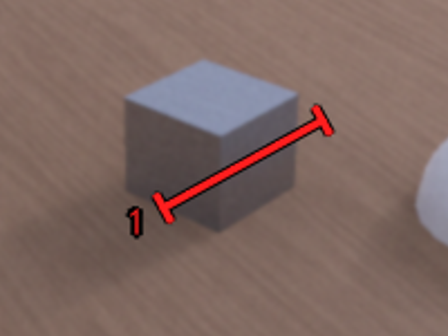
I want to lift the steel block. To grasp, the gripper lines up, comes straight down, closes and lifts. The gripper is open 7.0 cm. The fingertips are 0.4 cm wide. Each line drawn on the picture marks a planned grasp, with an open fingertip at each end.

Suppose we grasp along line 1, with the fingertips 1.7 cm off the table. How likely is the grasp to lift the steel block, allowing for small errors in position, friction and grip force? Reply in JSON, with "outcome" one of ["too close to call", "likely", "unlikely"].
{"outcome": "likely"}
